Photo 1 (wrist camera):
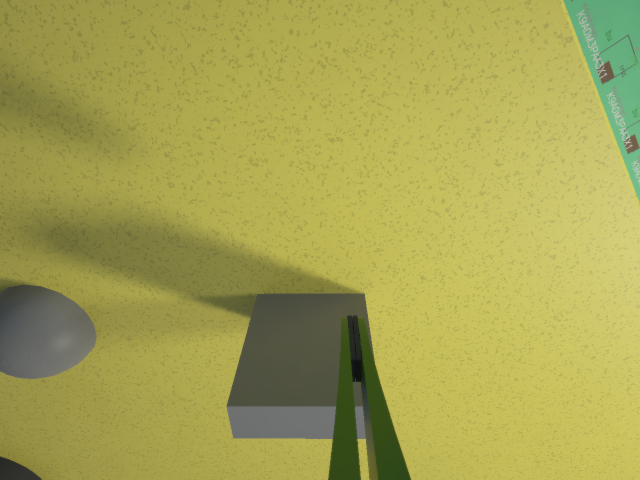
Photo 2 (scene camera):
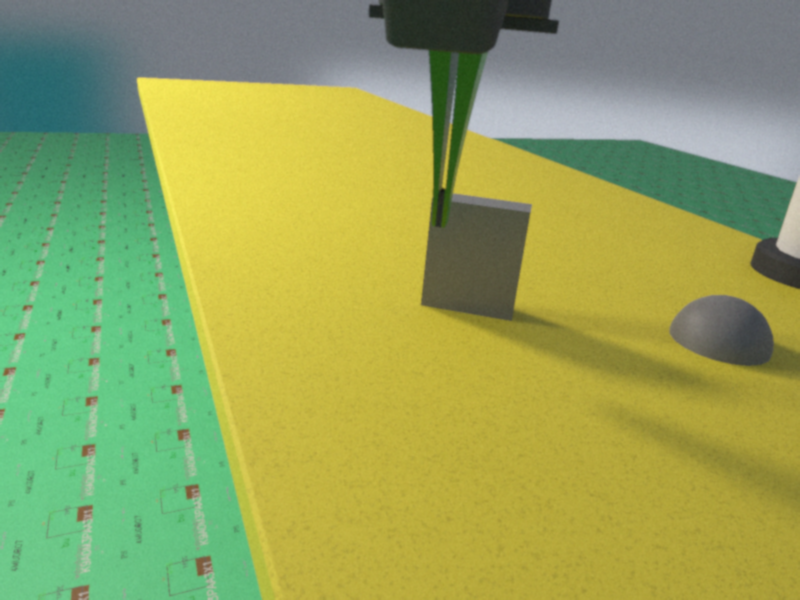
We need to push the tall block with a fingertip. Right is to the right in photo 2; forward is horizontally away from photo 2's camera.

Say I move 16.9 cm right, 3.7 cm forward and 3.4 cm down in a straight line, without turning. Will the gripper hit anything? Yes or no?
No
